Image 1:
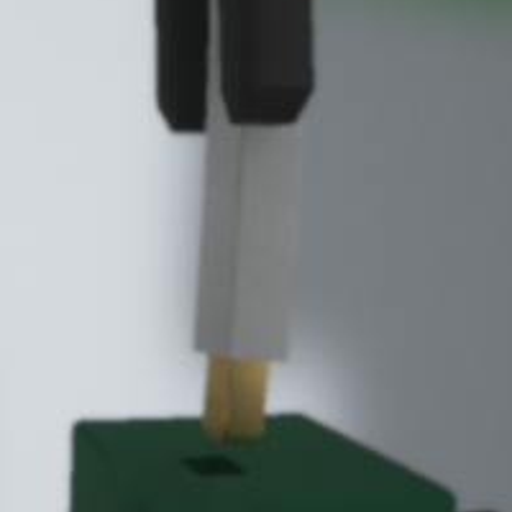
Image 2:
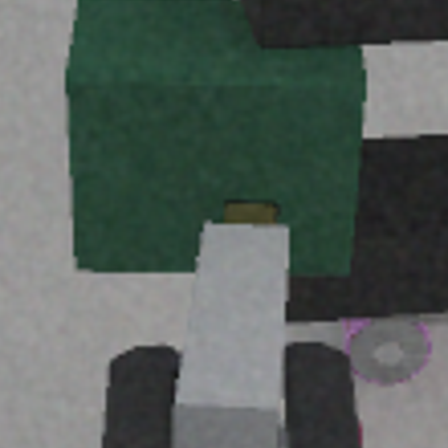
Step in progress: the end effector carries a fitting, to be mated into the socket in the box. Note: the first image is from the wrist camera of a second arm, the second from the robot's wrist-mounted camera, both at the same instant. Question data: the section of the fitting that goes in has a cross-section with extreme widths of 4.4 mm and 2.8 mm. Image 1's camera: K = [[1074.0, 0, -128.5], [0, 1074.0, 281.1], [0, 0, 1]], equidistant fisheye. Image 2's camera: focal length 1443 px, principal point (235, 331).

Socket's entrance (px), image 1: (212, 464)
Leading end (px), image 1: (230, 441)
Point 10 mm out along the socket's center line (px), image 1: (218, 311)
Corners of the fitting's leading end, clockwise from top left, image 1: (205, 436), (236, 438), (255, 445), (223, 444)
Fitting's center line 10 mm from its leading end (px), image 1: (243, 287)
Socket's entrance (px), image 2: (250, 217)
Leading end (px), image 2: (249, 215)
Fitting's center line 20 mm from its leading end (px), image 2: (235, 342)
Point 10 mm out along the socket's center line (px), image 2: (253, 284)
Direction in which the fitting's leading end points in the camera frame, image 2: [0.06, -0.54, 0.84]
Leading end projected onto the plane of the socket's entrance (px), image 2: (249, 206)
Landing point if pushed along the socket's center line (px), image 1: (228, 463)
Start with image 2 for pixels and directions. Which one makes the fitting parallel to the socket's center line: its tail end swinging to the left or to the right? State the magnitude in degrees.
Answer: 4° right
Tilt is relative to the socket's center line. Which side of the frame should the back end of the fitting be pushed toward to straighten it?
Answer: Right
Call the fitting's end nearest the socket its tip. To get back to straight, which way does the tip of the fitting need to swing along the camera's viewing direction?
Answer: Toward the camera
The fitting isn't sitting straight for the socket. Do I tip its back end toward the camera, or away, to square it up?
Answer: Away
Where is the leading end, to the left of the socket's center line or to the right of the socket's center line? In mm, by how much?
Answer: 0 mm
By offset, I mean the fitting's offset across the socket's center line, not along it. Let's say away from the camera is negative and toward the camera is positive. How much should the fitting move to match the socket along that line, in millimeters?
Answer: -1 mm
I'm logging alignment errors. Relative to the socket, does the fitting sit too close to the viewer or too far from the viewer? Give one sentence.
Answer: It sits too close to the viewer.
